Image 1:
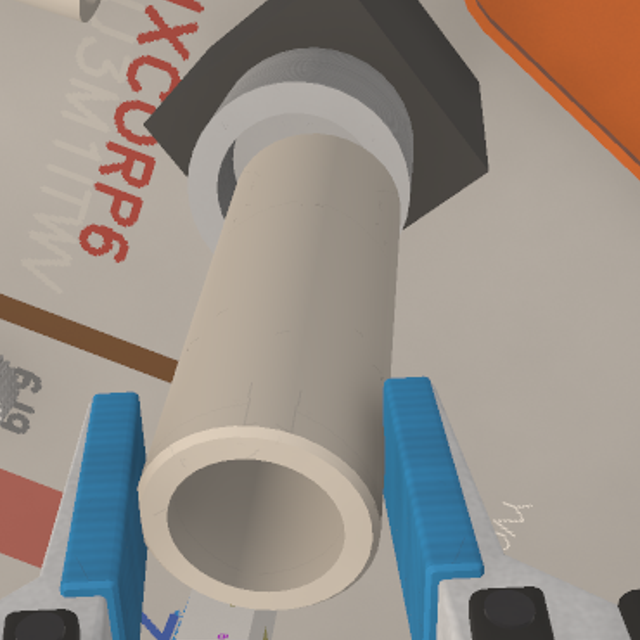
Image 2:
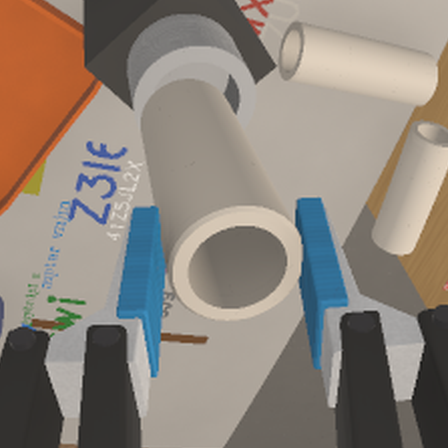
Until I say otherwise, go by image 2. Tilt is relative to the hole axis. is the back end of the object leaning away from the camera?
no
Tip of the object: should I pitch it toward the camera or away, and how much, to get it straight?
Toward, 8°
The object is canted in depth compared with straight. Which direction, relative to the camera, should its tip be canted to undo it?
Toward the camera
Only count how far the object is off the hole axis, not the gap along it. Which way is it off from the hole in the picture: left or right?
Left
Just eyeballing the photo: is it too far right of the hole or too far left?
It's too far left.
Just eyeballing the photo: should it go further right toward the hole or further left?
It should go further right.
